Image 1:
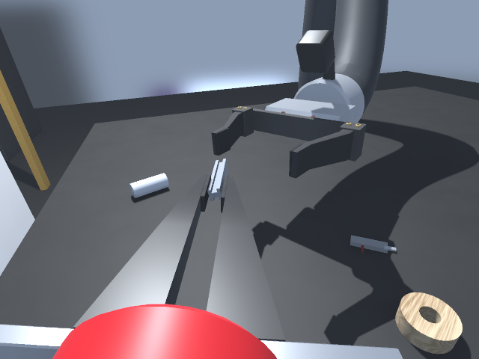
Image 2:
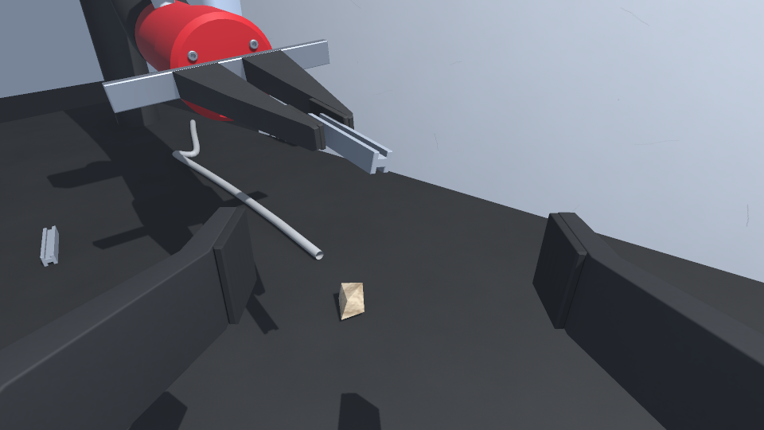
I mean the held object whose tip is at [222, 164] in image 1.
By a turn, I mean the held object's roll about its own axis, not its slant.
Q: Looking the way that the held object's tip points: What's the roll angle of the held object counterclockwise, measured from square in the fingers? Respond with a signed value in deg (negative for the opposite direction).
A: 15
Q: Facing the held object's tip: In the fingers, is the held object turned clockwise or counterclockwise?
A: clockwise
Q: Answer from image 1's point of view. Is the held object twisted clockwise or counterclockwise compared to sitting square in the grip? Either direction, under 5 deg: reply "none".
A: counterclockwise
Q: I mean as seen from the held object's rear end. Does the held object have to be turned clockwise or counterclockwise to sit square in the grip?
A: clockwise
